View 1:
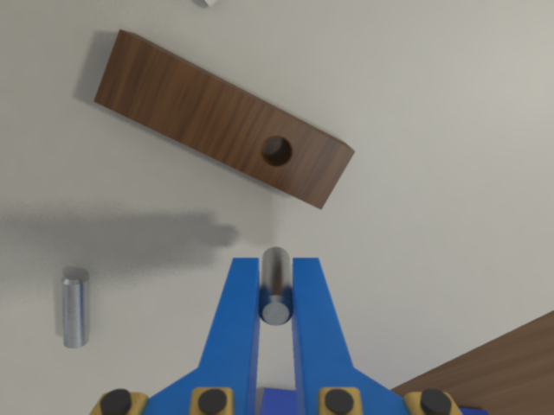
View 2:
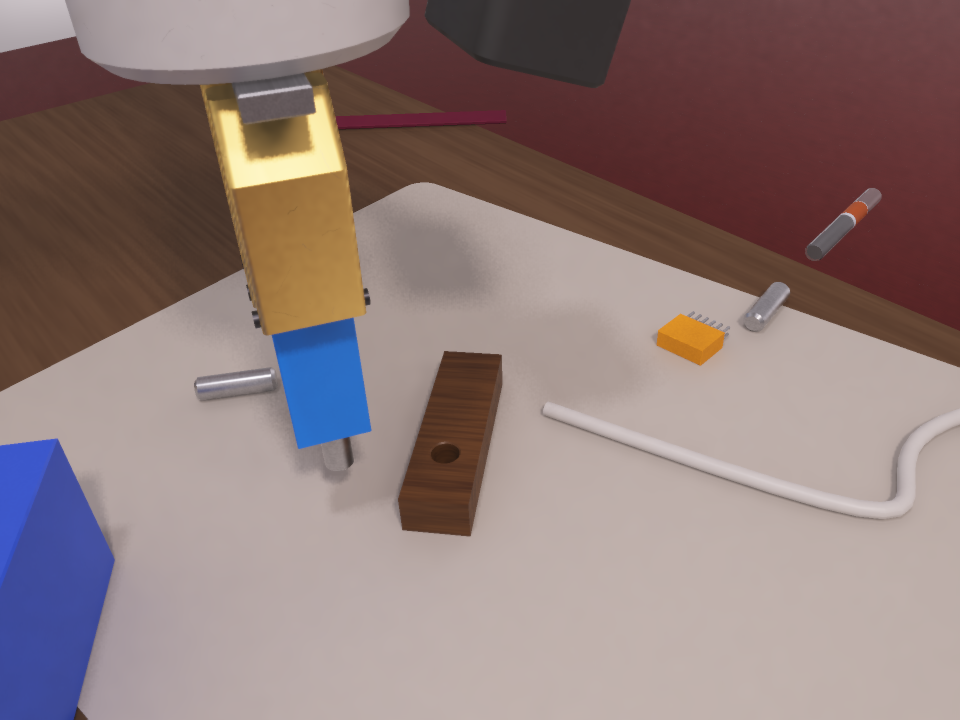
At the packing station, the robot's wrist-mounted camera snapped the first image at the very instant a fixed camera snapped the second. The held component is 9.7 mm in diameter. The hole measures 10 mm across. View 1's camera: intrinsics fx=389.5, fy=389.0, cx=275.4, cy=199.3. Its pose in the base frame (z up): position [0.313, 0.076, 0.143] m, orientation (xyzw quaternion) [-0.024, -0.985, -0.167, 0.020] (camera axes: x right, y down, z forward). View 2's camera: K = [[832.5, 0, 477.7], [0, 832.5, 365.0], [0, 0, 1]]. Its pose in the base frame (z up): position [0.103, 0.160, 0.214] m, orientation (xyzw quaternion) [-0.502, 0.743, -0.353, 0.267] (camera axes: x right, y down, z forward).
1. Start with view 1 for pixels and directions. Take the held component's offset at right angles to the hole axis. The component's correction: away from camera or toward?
Toward the camera.
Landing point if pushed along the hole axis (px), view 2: x=342, y=477

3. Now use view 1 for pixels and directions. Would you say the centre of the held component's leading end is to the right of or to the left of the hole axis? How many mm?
Left, 5.3 mm

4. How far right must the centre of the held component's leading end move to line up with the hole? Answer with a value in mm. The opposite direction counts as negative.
5.3
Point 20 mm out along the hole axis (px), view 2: x=441, y=408
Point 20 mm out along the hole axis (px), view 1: x=279, y=167

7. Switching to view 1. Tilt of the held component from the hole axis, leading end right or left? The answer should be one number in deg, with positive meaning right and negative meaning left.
3

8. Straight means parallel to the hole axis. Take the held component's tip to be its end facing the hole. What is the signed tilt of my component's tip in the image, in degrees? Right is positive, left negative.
3°
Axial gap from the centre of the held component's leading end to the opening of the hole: 6.3 mm
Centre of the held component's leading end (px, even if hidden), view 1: x=275, y=257
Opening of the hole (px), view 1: x=276, y=152
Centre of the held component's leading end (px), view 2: x=340, y=464
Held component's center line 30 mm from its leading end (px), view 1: x=275, y=308
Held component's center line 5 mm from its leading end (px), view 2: x=337, y=452
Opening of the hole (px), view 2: x=445, y=452
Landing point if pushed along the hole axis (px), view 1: x=275, y=249
